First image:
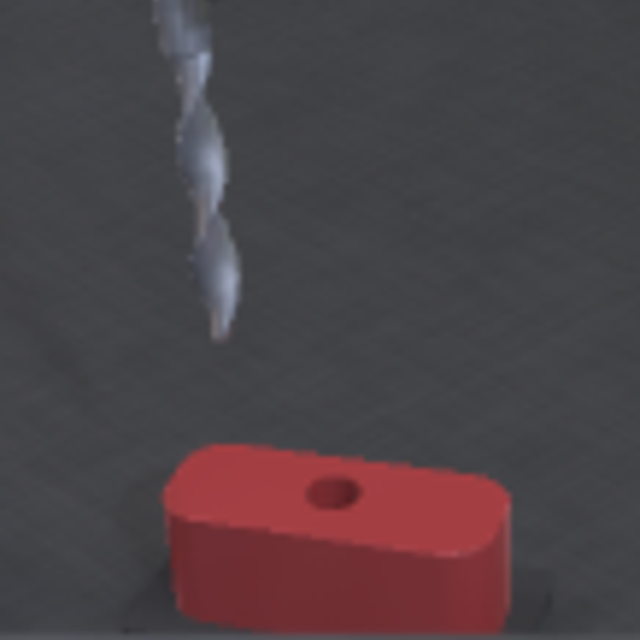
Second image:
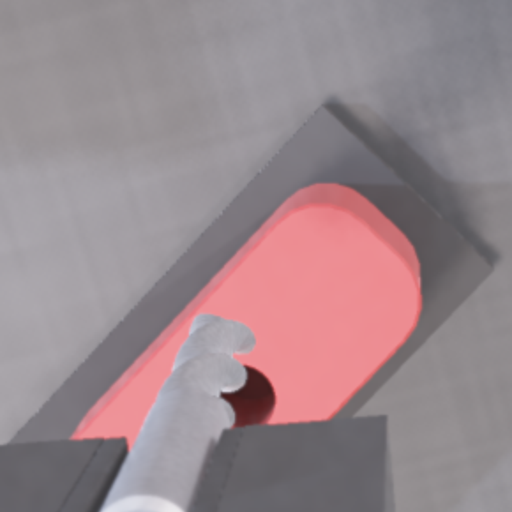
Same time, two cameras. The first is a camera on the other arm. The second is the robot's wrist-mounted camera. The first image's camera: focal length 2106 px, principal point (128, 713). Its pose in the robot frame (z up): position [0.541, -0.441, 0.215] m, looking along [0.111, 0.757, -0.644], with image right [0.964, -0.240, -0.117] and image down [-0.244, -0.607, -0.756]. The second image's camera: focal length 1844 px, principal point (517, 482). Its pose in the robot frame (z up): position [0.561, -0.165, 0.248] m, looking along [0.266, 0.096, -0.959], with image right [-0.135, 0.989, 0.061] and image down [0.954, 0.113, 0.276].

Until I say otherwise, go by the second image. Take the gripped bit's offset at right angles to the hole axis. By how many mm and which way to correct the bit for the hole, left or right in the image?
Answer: 1.8 mm left
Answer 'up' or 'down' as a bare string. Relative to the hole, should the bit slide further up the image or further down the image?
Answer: down
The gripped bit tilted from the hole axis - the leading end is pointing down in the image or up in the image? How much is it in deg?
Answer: down, 1 deg
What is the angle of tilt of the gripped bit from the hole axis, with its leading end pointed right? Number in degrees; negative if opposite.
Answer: -1
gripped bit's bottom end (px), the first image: (222, 329)
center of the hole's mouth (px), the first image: (333, 492)
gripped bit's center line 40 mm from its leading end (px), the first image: (188, 64)
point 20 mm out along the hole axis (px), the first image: (325, 382)
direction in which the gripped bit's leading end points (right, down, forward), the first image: [0.14, 0.76, 0.63]
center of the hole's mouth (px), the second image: (239, 399)
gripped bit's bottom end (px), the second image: (223, 333)
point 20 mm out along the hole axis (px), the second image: (224, 440)
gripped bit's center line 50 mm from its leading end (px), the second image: (180, 450)
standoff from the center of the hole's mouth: 0.0331 m
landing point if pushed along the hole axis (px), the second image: (248, 279)
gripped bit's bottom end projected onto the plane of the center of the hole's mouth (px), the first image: (241, 516)
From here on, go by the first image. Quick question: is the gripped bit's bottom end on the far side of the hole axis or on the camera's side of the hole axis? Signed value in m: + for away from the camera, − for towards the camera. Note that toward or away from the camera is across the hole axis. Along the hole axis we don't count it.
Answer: -0.0040
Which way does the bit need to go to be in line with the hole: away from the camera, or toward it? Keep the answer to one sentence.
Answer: It needs to go away from the camera.
